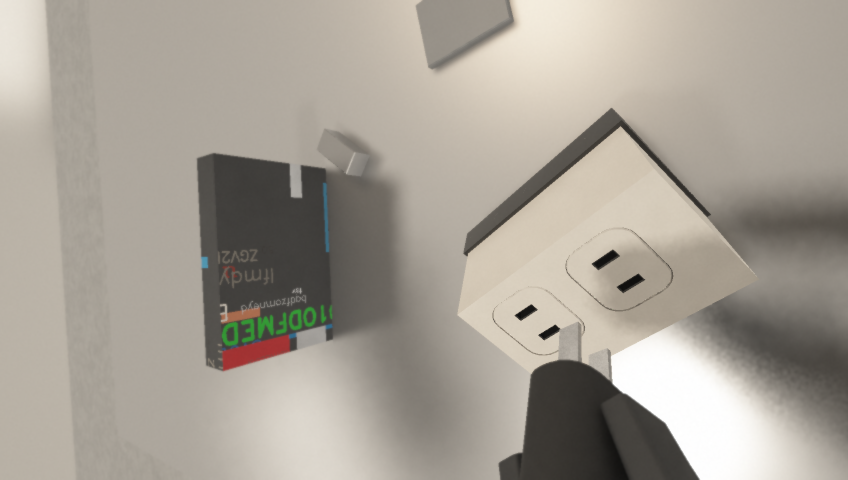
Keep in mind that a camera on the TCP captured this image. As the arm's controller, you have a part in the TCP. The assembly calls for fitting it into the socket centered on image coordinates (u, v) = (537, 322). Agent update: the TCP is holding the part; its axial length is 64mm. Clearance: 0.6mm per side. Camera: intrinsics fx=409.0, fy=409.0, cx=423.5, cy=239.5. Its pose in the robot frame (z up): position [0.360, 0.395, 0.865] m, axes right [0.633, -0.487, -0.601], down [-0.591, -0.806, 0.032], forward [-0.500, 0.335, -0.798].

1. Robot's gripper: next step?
Tilt the part's rear end 7° to the right and 5° toward the viewer, pivoting on its tip. Shift the part 14 mm to the left and 17 mm away from the viewer. Then push it straight in.
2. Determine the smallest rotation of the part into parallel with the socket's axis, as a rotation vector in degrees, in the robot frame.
[0, 7, 5]
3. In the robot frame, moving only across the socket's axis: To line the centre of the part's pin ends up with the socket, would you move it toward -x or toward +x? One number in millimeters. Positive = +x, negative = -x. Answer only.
-21
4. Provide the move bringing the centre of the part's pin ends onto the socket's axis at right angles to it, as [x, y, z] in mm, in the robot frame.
[-20.9, -4.5, -3.4]
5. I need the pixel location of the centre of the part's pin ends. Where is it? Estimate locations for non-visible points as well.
(585, 339)
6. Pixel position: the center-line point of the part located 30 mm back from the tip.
(586, 439)
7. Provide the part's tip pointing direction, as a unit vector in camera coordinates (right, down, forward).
[0.29, -0.59, 0.76]
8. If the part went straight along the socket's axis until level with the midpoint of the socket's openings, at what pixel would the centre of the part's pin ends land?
(573, 283)
